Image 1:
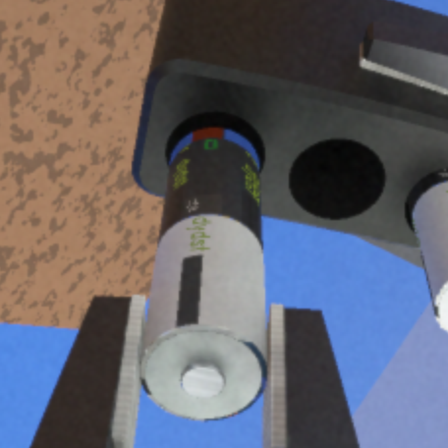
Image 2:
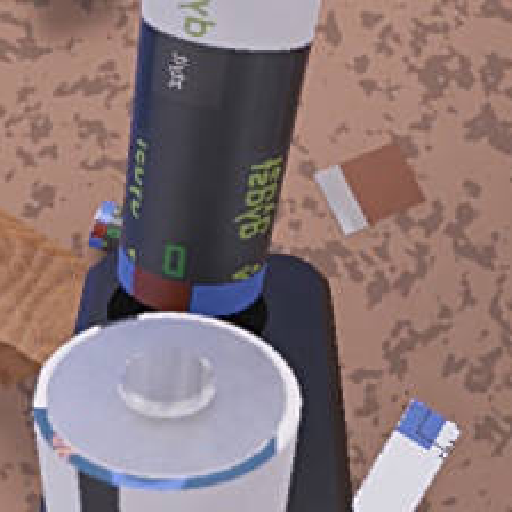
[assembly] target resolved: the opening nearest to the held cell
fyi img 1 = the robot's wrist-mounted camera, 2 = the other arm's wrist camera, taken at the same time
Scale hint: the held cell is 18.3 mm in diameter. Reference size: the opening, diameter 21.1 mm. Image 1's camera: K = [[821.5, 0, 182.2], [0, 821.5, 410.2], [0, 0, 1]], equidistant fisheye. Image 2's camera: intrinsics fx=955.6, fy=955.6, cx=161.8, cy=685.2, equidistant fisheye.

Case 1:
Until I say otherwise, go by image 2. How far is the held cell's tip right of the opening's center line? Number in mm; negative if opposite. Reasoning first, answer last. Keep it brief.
Tip at x=189, y=277, opening at x=187, y=308
Gap along the axis ≈ 5.1 mm
Pushed straight in, it lands at x=188, y=308
Its miss has a component of 0.8 px right
Scale that way ≈ 7.67 px/mm
Offset = 0.8 / 7.67 = 0.1 mm
Answer: 0.1
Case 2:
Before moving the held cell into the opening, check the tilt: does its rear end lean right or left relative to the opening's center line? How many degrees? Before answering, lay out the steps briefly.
Tip at x=189, y=277
30 mm back along its center line: x=221, y=63
If it were straight, that would be at x=194, y=62
The difference has a component of 26.5 px right
At about 9.28 px/mm, that's 26.5 / 9.28 = 2.9 mm
Its rear end leans asin(2.9 / 30) = 6° that way, so its tip points left
Answer: right, 6°
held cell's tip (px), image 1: x=214, y=167
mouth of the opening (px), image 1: x=215, y=155
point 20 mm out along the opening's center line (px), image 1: x=212, y=209
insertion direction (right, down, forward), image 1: [0.06, -0.76, 0.65]
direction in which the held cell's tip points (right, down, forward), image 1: [0.06, -0.69, 0.72]
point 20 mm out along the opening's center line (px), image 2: x=191, y=177
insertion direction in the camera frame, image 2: [0.00, 0.51, 0.86]
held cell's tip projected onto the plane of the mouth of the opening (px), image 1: x=215, y=154
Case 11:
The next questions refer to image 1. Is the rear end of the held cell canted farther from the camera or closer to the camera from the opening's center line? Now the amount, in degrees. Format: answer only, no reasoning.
closer, 5°
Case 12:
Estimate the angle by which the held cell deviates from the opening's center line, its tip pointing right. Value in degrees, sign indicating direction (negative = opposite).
0
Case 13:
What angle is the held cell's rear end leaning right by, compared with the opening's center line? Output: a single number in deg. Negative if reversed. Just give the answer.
0
